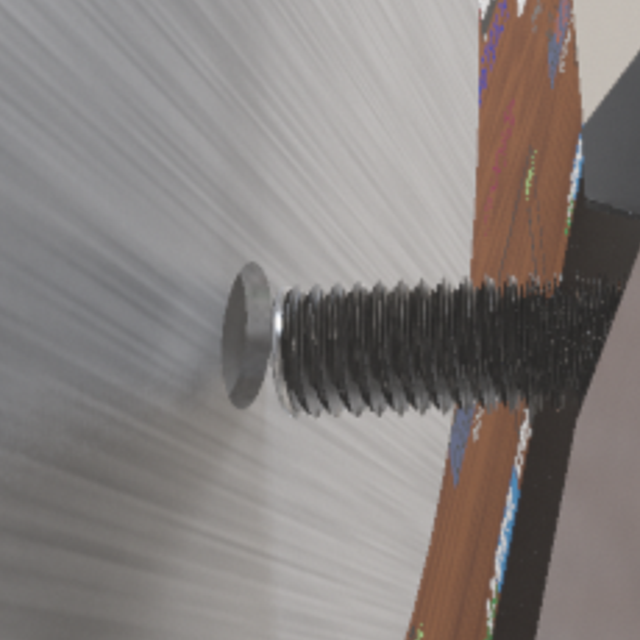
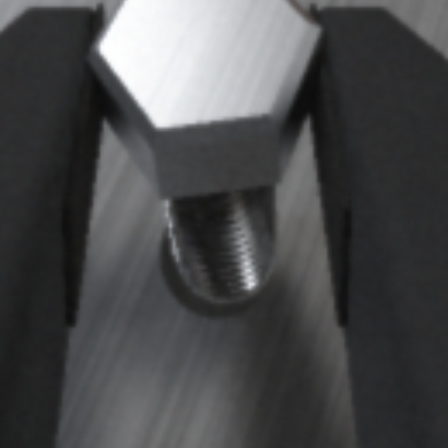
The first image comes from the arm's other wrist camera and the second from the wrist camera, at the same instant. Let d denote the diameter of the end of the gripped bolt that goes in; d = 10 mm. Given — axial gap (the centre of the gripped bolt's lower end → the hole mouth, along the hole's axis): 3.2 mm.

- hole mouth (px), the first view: (248, 335)
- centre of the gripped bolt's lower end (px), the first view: (284, 351)
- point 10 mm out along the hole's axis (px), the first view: (374, 349)
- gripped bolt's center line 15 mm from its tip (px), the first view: (485, 344)
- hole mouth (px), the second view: (216, 254)
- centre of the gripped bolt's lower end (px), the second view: (226, 250)
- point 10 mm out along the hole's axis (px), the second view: (223, 220)
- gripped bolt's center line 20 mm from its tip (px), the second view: (215, 145)
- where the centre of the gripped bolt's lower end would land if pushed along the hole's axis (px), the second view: (224, 260)
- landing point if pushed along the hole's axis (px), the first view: (245, 346)

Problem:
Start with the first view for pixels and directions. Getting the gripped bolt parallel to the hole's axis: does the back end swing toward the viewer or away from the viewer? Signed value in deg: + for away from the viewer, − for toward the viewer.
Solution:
-5

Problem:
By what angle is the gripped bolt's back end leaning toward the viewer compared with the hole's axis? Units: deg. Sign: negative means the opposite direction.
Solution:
-5

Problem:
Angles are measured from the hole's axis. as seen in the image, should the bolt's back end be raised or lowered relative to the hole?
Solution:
it should be lowered.

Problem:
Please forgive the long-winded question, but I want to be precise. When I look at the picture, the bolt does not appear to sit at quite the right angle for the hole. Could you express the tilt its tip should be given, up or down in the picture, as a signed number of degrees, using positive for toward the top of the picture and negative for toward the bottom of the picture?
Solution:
+8°
